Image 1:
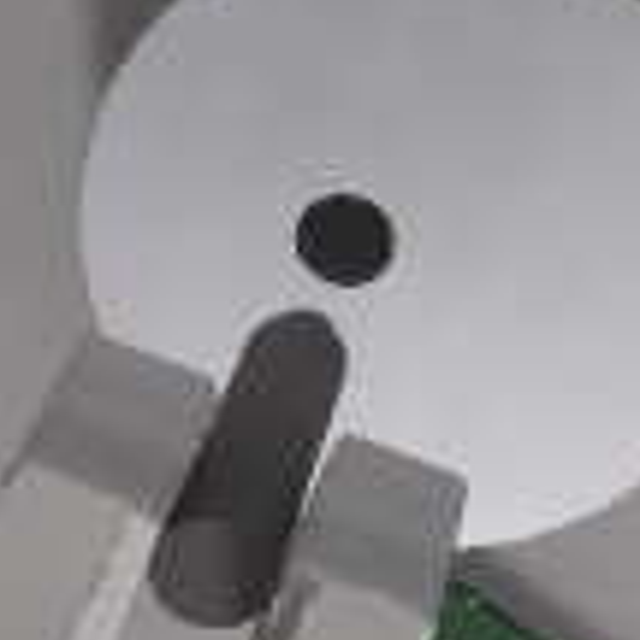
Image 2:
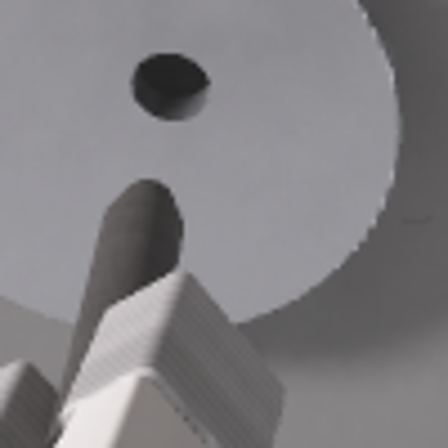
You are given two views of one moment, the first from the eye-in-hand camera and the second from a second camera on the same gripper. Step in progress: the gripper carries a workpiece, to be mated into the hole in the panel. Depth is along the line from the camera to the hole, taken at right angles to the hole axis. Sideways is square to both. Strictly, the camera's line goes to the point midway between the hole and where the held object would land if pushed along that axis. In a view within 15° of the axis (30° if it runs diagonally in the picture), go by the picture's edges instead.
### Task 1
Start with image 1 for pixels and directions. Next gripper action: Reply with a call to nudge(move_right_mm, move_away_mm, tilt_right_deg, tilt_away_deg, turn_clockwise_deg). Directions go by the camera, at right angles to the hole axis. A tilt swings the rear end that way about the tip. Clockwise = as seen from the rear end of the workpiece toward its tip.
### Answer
nudge(0.2, 0.2, 0, 0, 0)
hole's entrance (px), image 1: (345, 240)
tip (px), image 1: (305, 337)
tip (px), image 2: (149, 199)
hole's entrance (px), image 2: (170, 87)
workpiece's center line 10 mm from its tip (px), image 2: (138, 250)
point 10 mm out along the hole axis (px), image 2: (161, 129)
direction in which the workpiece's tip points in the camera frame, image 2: [-0.07, -0.59, 0.80]
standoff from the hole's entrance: 25.3 mm
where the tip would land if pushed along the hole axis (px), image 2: (173, 87)
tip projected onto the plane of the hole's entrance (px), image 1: (343, 238)

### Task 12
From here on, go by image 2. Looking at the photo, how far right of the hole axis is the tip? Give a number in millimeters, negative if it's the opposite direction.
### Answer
0.3
